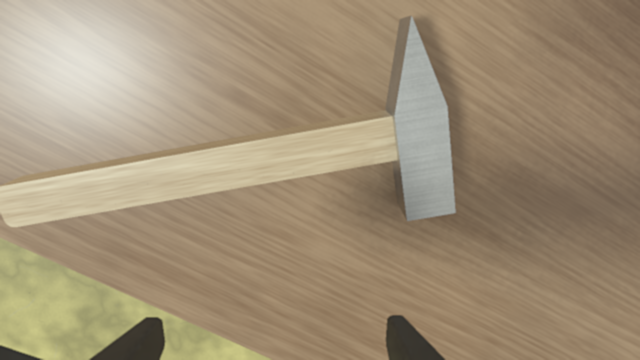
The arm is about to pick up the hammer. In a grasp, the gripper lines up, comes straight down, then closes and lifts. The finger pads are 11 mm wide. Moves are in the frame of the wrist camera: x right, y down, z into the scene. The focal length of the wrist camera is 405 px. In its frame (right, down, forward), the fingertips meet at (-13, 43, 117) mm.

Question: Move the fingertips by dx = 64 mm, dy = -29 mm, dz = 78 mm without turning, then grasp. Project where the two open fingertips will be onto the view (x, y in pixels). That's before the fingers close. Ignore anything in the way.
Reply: (359, 210) and (491, 210)

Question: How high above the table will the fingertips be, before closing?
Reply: 18 mm

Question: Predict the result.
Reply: It's held firmly, and lifts cleanly.
